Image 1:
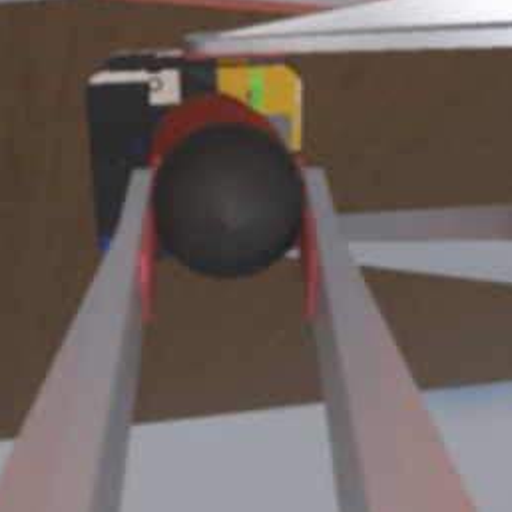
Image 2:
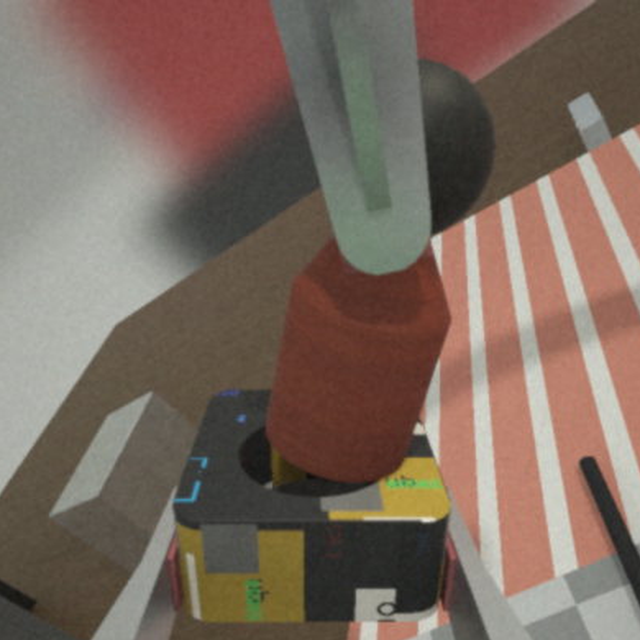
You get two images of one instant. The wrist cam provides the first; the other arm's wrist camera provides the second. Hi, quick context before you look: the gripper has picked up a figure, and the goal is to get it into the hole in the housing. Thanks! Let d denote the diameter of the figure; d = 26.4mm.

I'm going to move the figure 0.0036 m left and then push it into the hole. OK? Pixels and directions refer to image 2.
No. Swing the figure's tail end 11° left and 4° away from the camera, pivoting on its leading end. Then make that move, and push it straight in.

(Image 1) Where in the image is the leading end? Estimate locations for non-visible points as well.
(212, 151)

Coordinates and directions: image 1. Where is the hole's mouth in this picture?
(212, 161)

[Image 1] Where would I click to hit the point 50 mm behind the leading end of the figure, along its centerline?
(228, 198)

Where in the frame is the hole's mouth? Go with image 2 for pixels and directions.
(316, 451)

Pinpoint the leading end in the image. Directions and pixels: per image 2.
(335, 437)

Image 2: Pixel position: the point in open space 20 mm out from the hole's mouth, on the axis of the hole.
(316, 352)

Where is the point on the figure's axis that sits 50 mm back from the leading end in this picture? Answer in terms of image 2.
(409, 153)

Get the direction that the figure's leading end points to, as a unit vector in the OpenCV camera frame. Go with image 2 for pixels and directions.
[-0.19, 0.85, 0.50]

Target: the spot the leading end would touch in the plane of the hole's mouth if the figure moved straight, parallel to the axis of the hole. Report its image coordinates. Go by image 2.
(335, 452)

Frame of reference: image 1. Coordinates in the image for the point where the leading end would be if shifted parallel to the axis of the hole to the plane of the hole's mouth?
(212, 146)
